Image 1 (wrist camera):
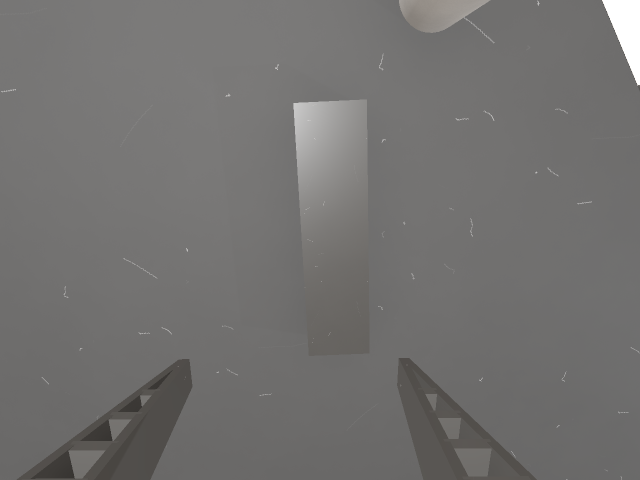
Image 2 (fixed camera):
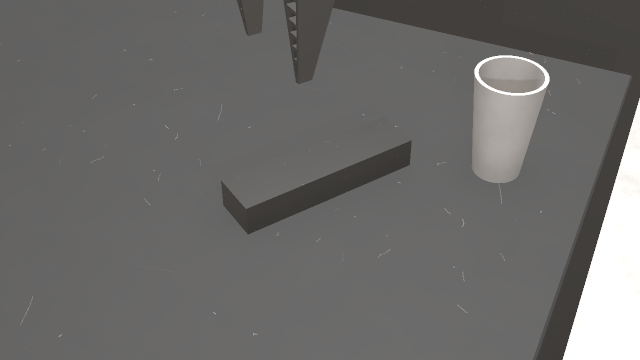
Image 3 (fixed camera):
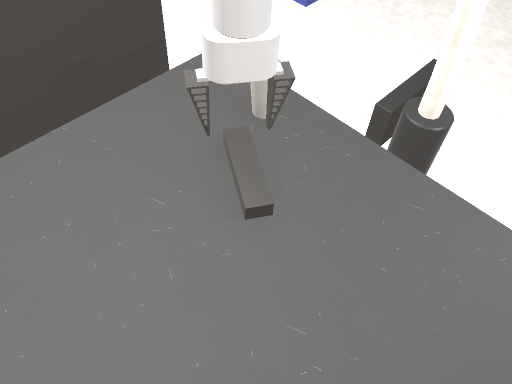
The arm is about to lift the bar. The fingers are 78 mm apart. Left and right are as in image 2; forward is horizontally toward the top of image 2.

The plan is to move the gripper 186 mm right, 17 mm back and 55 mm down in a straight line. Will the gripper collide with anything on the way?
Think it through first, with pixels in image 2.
Path of the gripper's tip: [277, 56] to [509, 125]
Height above the table: 129 mm to 74 mm
After 183 mm, a finger hits the cup at [475, 73].
Answer: Yes.
